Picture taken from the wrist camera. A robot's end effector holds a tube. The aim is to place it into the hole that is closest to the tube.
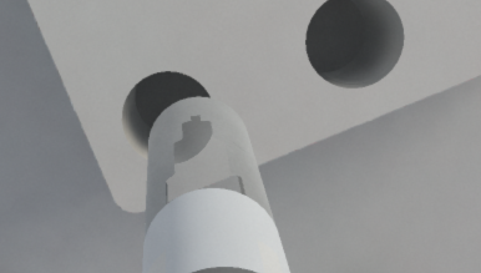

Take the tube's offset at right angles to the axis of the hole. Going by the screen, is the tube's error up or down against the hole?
The error is down on the screen.
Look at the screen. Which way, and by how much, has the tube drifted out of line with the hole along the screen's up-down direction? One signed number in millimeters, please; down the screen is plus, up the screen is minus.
+2 mm
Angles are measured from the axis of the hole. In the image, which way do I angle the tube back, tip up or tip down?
Tip down
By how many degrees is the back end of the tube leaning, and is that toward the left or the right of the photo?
2°, toward the right.
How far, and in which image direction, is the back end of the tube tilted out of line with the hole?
2° to the right
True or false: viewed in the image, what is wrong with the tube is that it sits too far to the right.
True
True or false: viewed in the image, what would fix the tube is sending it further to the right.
False
